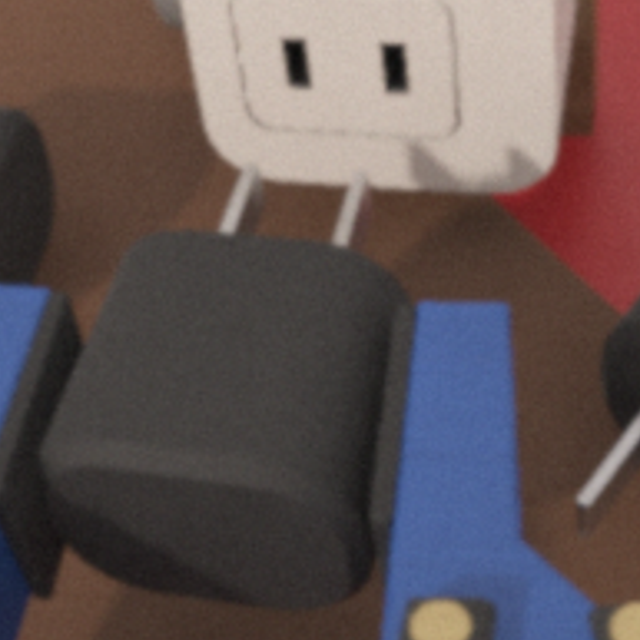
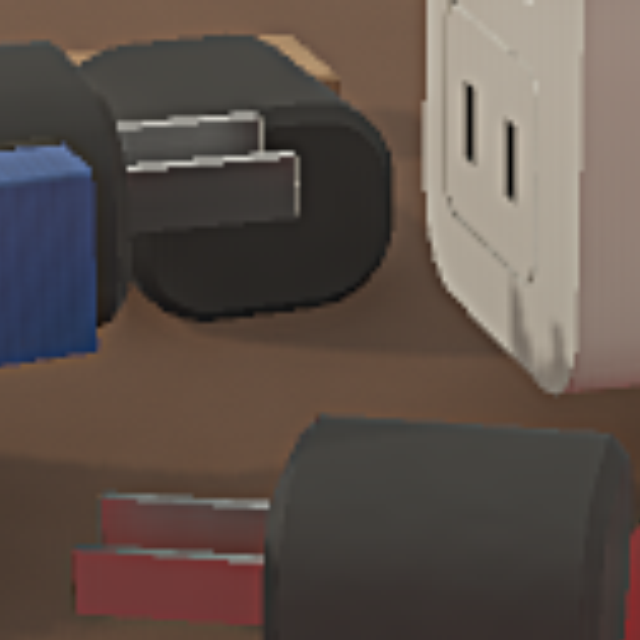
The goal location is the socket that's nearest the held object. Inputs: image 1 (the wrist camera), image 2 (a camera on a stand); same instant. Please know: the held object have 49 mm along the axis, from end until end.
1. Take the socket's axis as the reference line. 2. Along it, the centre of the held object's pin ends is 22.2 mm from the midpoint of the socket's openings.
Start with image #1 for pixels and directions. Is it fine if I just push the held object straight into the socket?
Yes. It's lined up and straight, so push it straight in.

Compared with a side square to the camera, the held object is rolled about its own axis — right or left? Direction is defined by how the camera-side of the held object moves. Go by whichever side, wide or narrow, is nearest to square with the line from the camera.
Left
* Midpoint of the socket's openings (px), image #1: [345, 66]
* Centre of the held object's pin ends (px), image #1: [310, 185]
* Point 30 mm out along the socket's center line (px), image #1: [291, 230]
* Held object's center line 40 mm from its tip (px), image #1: [220, 462]
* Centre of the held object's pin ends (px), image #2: [278, 164]
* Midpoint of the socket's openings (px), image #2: [489, 142]
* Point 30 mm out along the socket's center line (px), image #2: [202, 167]
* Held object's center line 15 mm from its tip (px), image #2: [131, 177]
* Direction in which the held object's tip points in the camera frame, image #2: [0.93, -0.16, 0.32]
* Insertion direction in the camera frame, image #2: [0.93, -0.16, 0.33]
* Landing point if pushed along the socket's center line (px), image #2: [490, 145]
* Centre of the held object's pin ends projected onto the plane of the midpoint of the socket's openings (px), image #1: [348, 68]
